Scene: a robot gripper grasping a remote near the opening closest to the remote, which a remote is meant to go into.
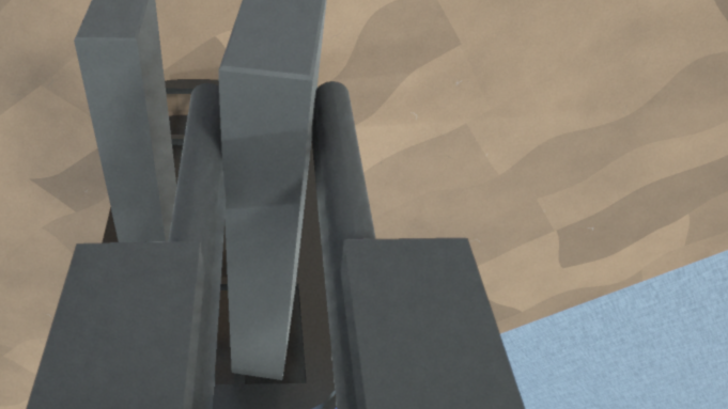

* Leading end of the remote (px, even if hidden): (265, 326)
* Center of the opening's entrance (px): (273, 330)
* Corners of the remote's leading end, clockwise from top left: (252, 280), (293, 285), (280, 378), (234, 371)
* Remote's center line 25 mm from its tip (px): (267, 283)
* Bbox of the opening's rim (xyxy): [244, 283, 306, 384]
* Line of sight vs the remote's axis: 29.2 degrees
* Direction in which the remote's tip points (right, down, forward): [-0.03, 0.67, 0.74]
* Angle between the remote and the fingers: 85.4 degrees
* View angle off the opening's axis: 34.1 degrees
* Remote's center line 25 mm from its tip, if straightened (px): (267, 277)
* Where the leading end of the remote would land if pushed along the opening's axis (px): (265, 329)
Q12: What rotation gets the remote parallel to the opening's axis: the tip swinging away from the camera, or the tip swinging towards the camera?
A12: Towards
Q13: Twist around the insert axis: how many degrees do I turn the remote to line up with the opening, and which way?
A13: 9.7°, counterclockwise
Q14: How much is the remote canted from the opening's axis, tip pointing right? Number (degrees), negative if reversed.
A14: -0.5
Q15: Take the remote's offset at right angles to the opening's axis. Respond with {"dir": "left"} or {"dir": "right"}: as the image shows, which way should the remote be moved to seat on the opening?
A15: {"dir": "right"}
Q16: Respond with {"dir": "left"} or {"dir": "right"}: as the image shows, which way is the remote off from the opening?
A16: {"dir": "left"}
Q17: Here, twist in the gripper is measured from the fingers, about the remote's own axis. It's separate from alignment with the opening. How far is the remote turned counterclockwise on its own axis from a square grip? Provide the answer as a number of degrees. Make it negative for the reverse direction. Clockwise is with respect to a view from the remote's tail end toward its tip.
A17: -8.8
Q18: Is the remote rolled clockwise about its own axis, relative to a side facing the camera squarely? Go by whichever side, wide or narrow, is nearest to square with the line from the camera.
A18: Yes
